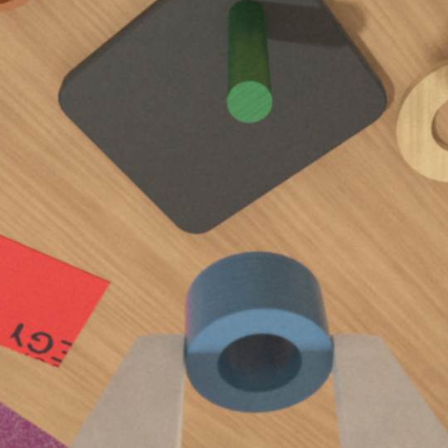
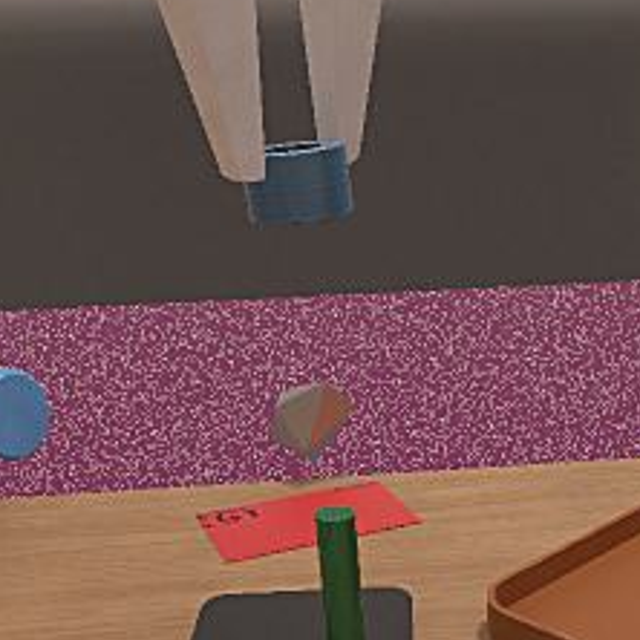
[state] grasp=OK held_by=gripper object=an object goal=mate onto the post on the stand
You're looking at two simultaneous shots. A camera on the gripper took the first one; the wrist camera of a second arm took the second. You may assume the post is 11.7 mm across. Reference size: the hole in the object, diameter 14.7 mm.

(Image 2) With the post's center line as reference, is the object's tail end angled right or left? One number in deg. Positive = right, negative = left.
-4
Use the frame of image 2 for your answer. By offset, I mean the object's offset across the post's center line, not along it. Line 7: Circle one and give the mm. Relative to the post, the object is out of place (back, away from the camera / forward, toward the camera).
Back, away from the camera, 1.8 mm
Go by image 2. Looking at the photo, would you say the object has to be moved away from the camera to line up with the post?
No
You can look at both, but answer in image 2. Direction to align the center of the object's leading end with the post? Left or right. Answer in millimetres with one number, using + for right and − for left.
1.2
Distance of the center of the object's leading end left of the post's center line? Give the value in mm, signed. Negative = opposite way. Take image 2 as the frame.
1.2
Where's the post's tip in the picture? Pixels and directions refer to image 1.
(249, 102)
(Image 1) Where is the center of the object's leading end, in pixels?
(253, 304)
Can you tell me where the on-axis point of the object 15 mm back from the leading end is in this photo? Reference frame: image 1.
(259, 362)
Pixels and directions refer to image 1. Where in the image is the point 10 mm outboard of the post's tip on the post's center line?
(250, 120)
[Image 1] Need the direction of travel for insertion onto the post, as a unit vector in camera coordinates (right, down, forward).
[0.00, -0.62, 0.78]
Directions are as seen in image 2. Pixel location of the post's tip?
(334, 513)
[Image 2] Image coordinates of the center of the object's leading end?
(302, 215)
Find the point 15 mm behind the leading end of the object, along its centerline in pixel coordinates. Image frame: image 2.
(292, 150)
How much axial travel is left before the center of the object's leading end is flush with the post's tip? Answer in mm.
79.7 mm
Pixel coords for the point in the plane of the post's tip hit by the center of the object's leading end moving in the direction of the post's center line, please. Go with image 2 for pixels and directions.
(330, 511)
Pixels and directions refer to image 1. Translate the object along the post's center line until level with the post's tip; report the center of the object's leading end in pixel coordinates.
(247, 109)
